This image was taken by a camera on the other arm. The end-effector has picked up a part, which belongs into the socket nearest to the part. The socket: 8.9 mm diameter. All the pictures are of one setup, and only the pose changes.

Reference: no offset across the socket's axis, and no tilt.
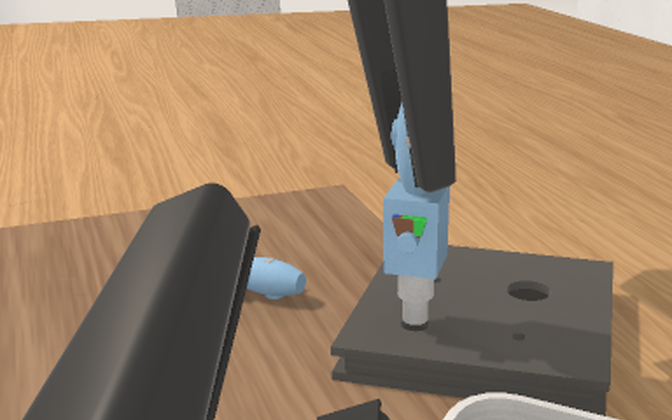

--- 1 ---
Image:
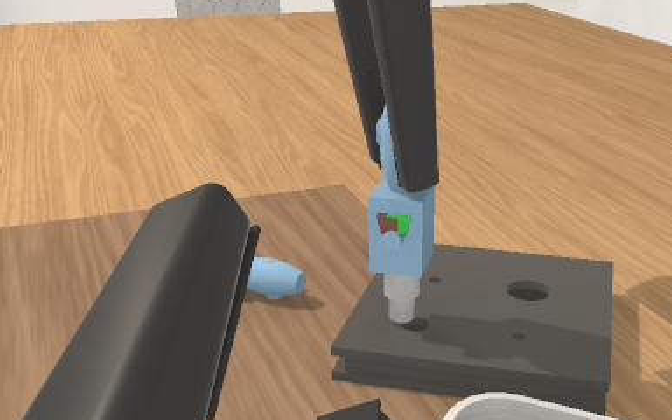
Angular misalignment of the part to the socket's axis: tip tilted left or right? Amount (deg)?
0.0 degrees
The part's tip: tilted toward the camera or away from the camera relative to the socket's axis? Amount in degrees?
0.0 degrees
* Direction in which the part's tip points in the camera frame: [-0.02, 0.86, 0.51]

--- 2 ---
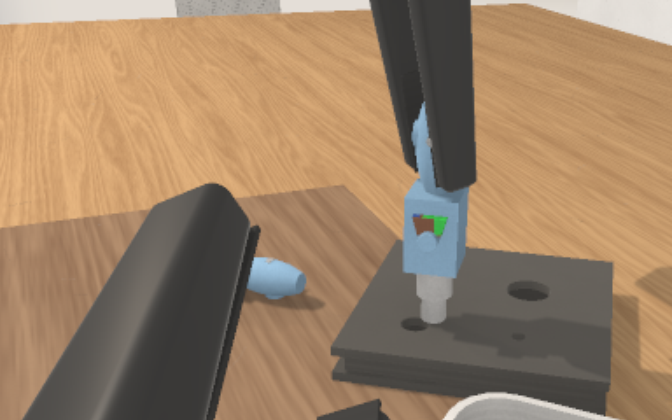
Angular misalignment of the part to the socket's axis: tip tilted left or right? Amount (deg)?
0.0 degrees
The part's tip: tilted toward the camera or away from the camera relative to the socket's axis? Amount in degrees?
0.0 degrees
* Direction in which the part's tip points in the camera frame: [-0.02, 0.86, 0.51]
